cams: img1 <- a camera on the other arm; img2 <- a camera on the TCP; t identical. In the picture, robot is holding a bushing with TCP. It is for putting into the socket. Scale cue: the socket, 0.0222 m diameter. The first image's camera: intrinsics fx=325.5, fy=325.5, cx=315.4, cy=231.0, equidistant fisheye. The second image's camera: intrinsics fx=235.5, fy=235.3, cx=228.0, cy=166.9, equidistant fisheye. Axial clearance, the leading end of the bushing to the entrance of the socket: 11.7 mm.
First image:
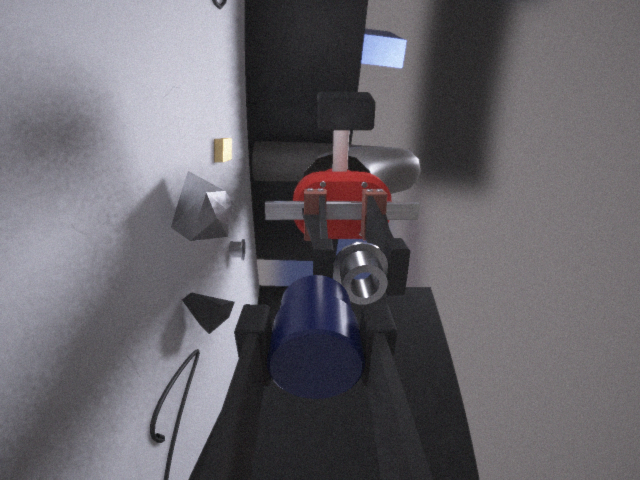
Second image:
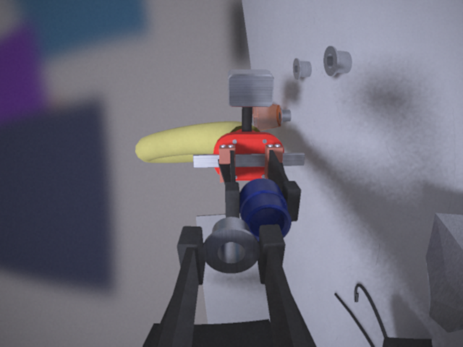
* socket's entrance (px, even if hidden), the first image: [315, 305]
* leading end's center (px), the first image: [364, 285]
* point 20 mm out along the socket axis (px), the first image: [315, 283]
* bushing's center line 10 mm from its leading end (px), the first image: [362, 275]
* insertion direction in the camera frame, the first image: [0.00, 0.34, -0.94]
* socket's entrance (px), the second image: [267, 225]
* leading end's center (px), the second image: [230, 233]
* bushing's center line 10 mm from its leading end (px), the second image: [231, 243]
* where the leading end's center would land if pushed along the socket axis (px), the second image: [230, 222]
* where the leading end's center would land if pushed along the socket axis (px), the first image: [368, 298]

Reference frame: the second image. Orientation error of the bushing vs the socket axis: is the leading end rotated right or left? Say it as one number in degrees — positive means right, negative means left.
0

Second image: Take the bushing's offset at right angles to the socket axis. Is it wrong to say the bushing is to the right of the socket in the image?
Yes

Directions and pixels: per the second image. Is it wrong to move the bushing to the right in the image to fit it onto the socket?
No

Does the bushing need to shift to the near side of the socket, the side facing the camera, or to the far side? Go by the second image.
far
